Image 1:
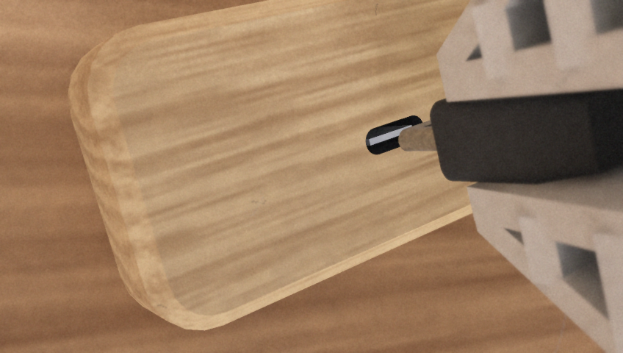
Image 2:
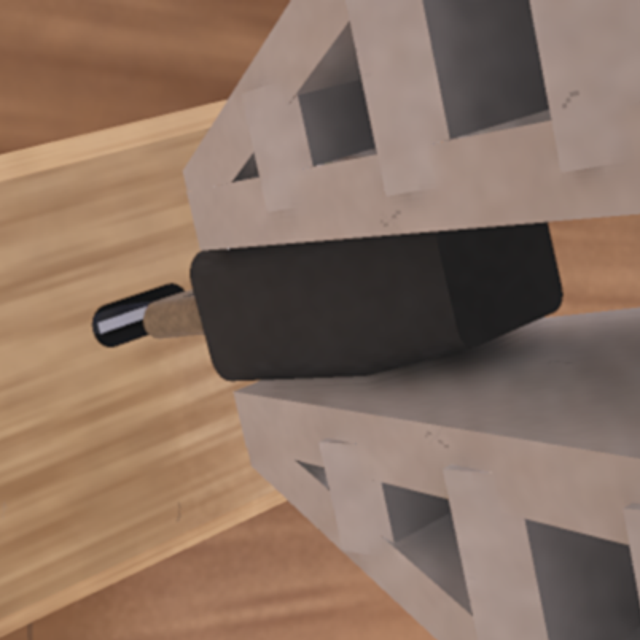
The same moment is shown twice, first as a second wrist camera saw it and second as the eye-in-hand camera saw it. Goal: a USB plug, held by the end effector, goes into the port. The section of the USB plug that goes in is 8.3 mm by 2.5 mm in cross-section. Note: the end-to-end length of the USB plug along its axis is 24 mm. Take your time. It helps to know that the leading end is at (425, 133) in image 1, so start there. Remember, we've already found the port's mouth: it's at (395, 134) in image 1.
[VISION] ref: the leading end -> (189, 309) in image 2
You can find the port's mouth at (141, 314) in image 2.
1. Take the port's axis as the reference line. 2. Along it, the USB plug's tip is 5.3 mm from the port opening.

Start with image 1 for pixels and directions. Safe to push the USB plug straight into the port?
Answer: Yes. It's lined up and straight, so guide it straight in.

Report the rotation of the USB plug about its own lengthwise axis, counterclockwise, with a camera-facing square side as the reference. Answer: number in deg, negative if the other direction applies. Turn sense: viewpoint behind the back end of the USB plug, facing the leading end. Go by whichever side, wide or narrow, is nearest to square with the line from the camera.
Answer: 13
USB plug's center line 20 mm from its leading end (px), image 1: (579, 125)
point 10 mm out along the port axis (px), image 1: (454, 131)
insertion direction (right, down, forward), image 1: [-0.52, -0.02, 0.85]
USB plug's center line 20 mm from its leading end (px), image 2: (432, 276)
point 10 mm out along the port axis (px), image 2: (235, 303)
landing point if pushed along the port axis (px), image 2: (141, 314)
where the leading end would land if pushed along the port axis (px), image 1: (395, 134)
